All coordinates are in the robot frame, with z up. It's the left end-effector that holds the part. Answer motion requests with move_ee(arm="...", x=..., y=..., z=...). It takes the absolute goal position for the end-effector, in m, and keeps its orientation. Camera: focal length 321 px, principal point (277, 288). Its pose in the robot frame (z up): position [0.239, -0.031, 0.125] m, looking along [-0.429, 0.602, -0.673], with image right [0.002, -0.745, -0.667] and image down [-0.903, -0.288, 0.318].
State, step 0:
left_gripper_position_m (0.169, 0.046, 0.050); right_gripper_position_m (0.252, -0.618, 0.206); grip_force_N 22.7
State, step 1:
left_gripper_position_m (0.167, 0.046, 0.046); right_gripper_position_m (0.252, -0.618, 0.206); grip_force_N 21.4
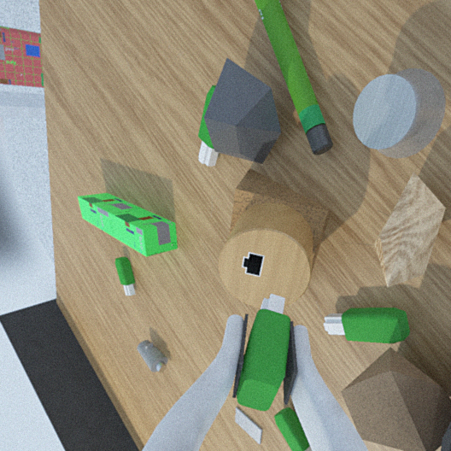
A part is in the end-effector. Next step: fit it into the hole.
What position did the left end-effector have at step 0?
(0.169, 0.046, 0.050)
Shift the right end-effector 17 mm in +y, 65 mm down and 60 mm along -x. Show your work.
Now at (0.252, -0.618, 0.206)
Move by (-0.060, 0.017, -0.065)
x: 0.252 - 0.060 = 0.192
y: -0.618 + 0.017 = -0.601
z: 0.206 - 0.065 = 0.141
So: move_ee(arm="right", x=0.192, y=-0.601, z=0.141)
